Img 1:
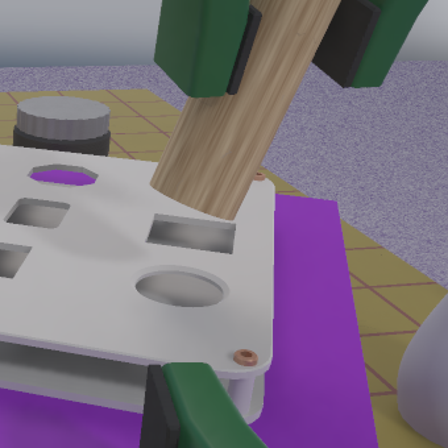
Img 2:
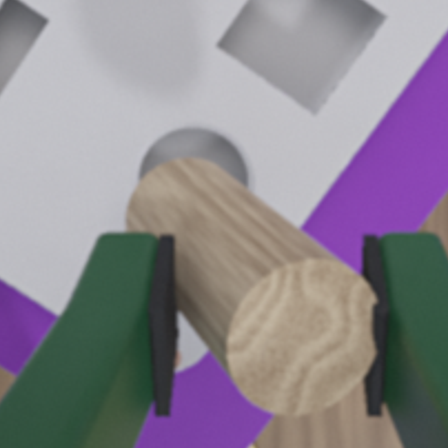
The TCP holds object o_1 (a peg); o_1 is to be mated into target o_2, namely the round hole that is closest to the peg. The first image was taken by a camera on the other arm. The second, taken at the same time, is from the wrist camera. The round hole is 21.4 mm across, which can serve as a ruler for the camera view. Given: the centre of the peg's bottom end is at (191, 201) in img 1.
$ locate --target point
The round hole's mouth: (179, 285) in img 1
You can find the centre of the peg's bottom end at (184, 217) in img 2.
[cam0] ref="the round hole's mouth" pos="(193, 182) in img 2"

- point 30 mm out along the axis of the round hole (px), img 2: (181, 231)
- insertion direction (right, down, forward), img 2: [0.00, -0.23, 0.97]
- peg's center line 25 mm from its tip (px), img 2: (230, 263)
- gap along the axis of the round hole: 21.7 mm
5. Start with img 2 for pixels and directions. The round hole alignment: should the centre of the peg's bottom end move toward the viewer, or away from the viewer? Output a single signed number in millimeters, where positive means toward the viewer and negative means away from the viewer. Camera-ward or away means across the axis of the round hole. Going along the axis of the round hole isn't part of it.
0.1
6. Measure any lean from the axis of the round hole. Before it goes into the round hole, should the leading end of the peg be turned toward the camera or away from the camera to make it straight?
toward
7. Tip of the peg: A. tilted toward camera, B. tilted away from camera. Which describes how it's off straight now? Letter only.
B
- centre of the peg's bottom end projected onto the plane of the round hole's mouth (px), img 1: (179, 285)
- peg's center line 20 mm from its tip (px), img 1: (229, 120)
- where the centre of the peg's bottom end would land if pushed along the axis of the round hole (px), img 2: (193, 182)
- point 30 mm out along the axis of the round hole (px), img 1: (195, 167)
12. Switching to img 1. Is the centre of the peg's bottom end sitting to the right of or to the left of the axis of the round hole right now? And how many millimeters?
0.0 mm
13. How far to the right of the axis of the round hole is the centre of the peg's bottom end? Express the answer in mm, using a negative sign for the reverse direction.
0.0
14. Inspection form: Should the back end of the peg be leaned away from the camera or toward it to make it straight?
The back end should be leaned 12° toward the camera.
